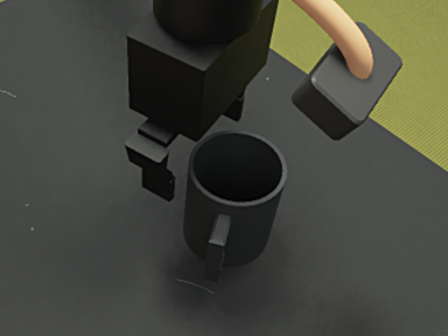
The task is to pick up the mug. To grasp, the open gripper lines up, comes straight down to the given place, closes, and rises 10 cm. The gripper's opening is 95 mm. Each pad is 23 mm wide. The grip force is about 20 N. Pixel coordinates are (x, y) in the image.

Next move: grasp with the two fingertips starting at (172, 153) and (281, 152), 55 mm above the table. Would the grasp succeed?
No
